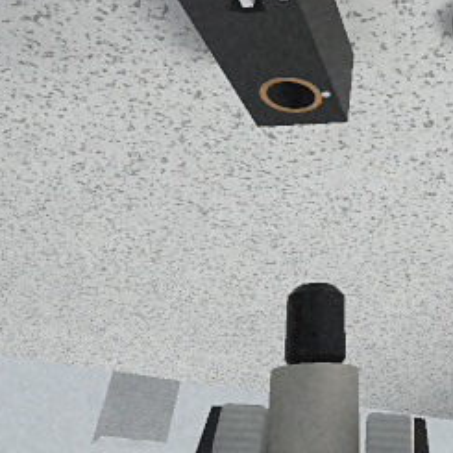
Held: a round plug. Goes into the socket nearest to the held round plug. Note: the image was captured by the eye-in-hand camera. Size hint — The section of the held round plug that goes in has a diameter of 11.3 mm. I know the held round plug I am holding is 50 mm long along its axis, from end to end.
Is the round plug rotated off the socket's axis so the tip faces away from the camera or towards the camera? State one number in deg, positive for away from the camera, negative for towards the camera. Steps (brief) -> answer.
If it were straight, the round plug would be seen about 74° from end-on
It's seen about 76° from end-on
Its tail end leans 76 - 74 = 2° away from the camera, so its tip points towards the camera
So: -2
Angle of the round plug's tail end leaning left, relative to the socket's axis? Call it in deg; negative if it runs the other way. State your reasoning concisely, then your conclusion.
Tip at (316, 288)
20 mm back along its center line: (314, 409)
If it were straight, that would be at (303, 408)
The difference has a component of 10.8 px right
At about 5.67 px/mm, that's 10.8 / 5.67 = 1.9 mm
Its tail end leans asin(1.9 / 20) = 5° that way, so its tip points left
So: -5
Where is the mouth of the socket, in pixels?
(291, 95)
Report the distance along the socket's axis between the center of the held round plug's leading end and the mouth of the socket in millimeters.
43.4 mm
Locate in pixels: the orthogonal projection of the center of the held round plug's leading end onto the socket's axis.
(259, 281)
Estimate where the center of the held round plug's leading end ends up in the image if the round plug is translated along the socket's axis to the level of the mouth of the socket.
(336, 102)
